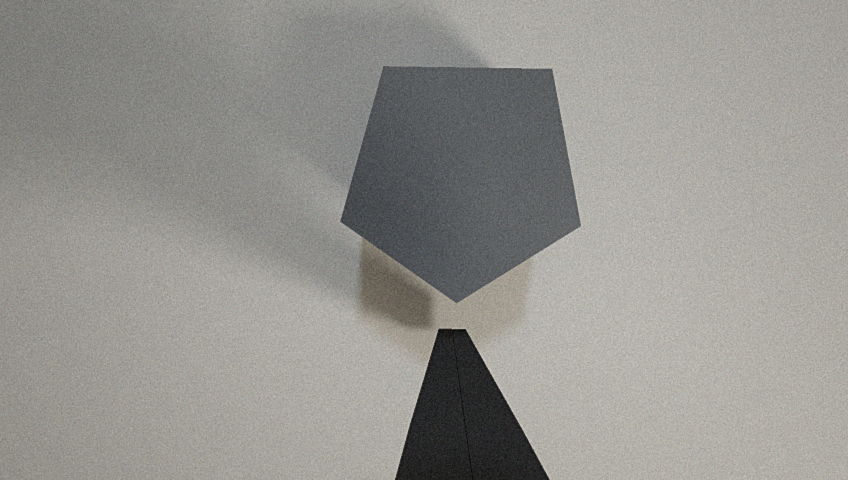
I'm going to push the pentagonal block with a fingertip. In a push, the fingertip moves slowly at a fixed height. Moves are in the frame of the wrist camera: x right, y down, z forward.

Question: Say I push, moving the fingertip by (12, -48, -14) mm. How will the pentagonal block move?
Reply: It slides, and turns counterclockwise by about 10° (seen from above).

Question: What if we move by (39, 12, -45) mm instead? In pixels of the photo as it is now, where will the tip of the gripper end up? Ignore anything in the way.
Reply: (616, 443)

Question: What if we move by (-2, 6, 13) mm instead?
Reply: (444, 349)

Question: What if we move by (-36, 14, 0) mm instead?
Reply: (360, 380)

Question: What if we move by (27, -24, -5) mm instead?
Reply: (523, 285)

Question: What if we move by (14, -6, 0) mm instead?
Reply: (488, 328)

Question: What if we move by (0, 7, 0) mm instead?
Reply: (451, 362)
